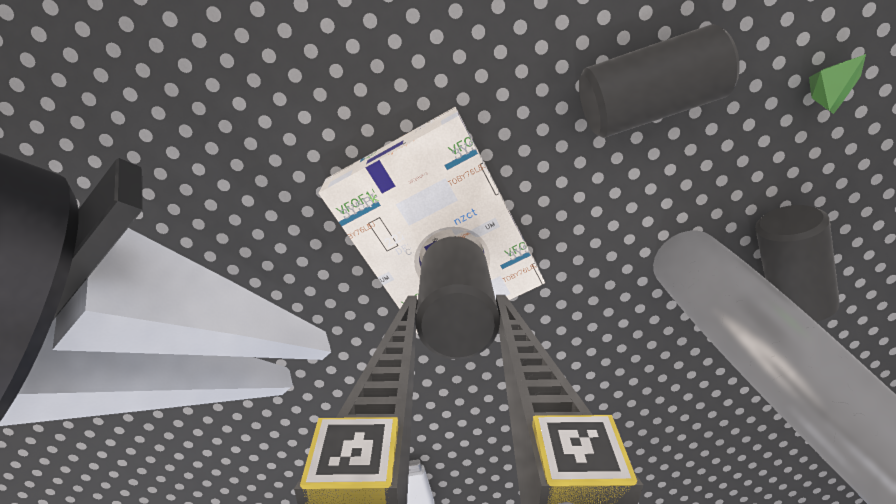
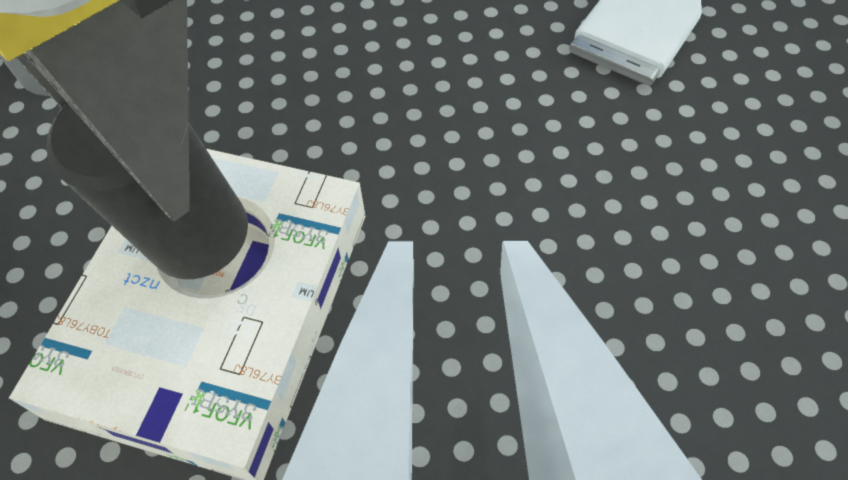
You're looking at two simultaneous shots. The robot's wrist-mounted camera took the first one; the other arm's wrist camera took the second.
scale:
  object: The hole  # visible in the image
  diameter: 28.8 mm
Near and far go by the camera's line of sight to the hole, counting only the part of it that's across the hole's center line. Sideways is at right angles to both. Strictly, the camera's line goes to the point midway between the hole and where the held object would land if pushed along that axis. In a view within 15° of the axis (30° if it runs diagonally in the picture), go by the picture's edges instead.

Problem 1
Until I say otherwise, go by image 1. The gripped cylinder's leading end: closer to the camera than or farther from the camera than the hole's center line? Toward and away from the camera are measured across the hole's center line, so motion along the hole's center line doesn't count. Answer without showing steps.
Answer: closer
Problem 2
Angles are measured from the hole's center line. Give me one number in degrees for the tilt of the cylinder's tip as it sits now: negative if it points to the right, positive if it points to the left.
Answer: -1.6°
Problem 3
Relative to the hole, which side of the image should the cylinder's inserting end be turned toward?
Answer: Left
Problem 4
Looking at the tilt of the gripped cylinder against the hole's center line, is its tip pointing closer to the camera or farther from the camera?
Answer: farther
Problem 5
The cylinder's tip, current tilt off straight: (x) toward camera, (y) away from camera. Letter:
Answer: y
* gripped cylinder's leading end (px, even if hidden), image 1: [454, 265]
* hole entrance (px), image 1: [452, 261]
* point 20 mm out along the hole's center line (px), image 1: [455, 285]
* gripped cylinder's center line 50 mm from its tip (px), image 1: [457, 324]
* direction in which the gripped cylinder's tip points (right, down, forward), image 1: [-0.01, -0.35, 0.94]
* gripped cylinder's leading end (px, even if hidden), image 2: [199, 234]
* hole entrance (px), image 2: [215, 244]
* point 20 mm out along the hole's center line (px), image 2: [193, 204]
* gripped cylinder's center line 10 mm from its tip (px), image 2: [185, 217]
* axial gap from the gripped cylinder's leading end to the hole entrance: 8 mm
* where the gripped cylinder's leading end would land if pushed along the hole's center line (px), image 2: [208, 249]
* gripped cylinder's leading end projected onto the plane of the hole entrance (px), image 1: [452, 256]
